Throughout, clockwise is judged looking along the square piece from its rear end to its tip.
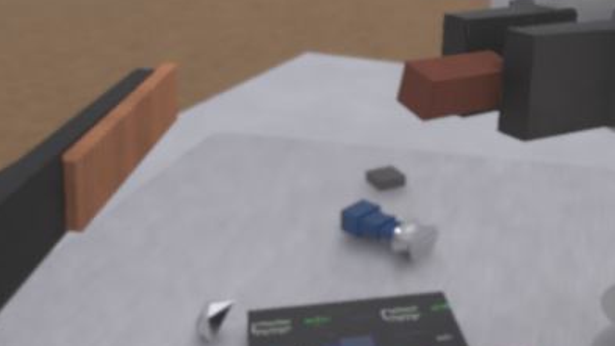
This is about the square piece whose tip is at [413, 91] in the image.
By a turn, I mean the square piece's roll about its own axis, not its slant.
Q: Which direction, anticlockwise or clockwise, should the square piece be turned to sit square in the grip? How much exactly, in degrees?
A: Clockwise, 14 degrees
